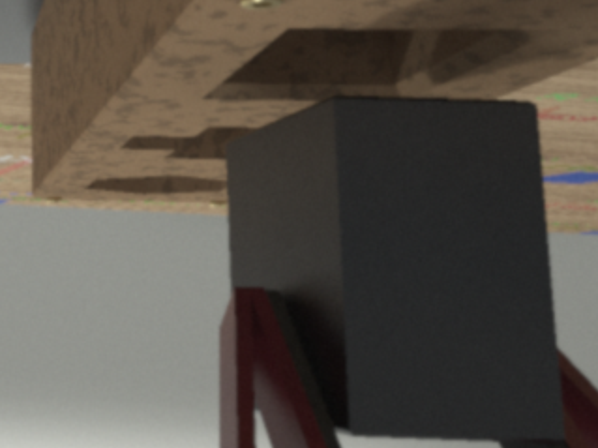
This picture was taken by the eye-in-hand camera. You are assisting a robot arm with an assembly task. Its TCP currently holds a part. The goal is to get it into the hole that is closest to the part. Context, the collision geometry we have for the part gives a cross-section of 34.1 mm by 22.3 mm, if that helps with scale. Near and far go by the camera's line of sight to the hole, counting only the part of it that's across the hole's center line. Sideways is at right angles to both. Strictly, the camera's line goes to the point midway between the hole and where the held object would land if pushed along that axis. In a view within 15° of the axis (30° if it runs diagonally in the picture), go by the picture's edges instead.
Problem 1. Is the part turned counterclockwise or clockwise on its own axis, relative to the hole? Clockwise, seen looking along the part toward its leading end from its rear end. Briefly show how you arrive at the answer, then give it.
Across its leading end, its midline runs from (277, 119) to (447, 124)
Matched to the hole, that would run from (274, 120) to (451, 123)
So it's rolled about 5° clockwise
Answer: Clockwise

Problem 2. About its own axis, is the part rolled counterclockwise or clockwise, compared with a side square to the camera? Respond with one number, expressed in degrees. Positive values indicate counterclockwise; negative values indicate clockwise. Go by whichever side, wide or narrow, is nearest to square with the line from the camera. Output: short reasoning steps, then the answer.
Across its leading end, its midline runs from (277, 119) to (447, 124)
Square to the camera, that would run from (271, 125) to (459, 118)
So it's rolled about 25° clockwise
Answer: -25

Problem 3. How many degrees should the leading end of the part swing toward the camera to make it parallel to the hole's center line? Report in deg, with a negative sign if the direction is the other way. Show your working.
If it were straight, the part would be seen about 80° from end-on
It's seen about 81° from end-on
Its rear end leans 81 - 80 = 1° away from the camera, so its leading end points toward the camera
Answer: -1
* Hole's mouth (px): (353, 69)
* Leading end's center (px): (362, 122)
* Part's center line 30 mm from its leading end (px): (375, 364)
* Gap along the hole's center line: 6.6 mm
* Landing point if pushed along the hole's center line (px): (359, 71)
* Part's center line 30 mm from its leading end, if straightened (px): (376, 364)
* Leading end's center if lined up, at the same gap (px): (356, 120)
